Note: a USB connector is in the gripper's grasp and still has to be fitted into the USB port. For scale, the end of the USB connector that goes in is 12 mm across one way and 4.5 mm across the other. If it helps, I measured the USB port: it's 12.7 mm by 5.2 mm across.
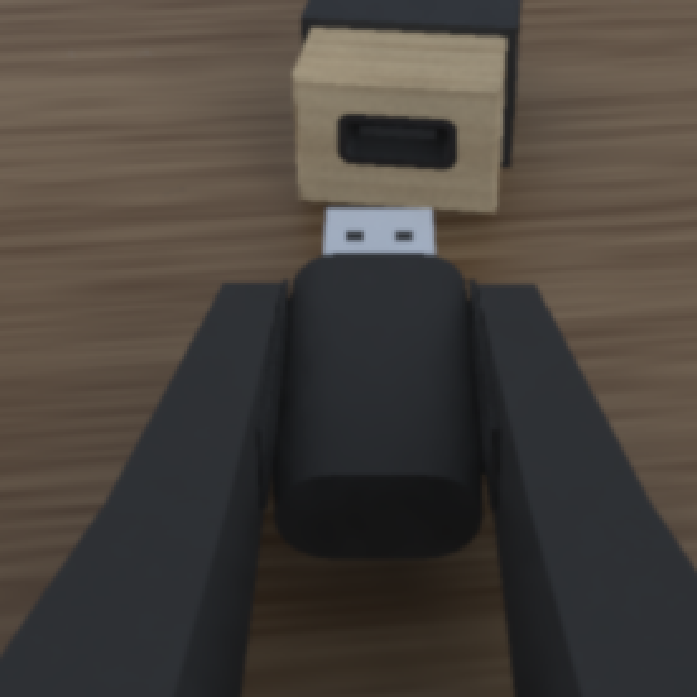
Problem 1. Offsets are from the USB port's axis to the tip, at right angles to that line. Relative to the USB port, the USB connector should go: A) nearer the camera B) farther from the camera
A
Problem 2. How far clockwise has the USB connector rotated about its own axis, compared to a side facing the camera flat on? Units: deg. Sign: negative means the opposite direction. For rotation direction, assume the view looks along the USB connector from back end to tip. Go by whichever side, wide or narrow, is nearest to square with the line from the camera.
0
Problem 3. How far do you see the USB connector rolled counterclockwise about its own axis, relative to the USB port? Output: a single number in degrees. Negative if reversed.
-1
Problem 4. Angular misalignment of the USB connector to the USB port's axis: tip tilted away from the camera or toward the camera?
Away
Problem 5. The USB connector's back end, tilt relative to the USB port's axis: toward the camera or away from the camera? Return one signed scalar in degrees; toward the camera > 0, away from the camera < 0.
3
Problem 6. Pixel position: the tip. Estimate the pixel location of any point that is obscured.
(379, 223)
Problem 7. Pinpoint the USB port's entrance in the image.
(396, 141)
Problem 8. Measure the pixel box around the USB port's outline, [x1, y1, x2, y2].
[345, 121, 447, 162]
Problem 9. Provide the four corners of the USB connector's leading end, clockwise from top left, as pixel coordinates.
(326, 206), (432, 206), (431, 239), (326, 239)
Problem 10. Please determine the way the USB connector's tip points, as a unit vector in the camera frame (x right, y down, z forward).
[-0.01, -0.47, 0.88]
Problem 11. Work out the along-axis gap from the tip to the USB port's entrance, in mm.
15.6
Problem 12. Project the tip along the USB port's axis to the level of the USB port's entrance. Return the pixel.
(396, 148)
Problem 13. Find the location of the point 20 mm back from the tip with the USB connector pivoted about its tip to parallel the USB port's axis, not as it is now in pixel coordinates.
(351, 344)
